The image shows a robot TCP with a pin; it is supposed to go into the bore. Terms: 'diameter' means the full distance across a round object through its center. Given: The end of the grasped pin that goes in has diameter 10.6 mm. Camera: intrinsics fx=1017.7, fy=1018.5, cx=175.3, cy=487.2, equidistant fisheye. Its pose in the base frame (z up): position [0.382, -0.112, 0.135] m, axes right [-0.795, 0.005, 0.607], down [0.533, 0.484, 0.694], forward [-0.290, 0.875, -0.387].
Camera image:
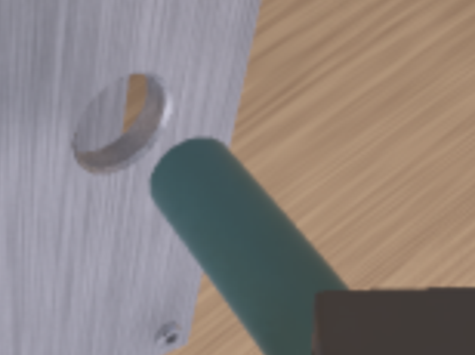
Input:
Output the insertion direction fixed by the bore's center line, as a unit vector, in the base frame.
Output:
[0.00, 0.00, -1.00]
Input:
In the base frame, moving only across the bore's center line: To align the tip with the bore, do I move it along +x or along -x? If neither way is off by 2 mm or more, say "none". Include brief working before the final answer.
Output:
Move down in the image ≈ 0.6 mm, along [0.84, 0.54, 0.00]
Move farther from the camera ≈ 2.6 mm, along [-0.54, 0.84, 0.00]
x: 0.6 × 0.84 + 2.6 × -0.54 = -0.9 mm
Answer: none
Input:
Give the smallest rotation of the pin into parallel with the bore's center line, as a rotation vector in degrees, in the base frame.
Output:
[-8, -13, 0]
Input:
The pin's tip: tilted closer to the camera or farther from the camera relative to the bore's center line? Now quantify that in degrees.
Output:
farther, 14 degrees
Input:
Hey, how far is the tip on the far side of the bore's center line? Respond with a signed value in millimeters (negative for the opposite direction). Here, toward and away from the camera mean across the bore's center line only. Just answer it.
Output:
-2.6
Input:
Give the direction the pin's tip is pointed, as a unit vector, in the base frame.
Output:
[-0.23, 0.14, -0.96]
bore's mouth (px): (123,124)
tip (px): (192,176)
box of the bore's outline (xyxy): [77, 76, 168, 170]
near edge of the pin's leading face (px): (166,152)
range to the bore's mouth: 12.8 cm
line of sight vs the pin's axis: 42 degrees
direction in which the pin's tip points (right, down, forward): [-0.40, -0.72, 0.56]
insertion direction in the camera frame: [-0.61, -0.69, 0.39]
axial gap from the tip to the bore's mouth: 14.8 mm
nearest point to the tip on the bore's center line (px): (197,189)
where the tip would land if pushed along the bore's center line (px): (117,112)
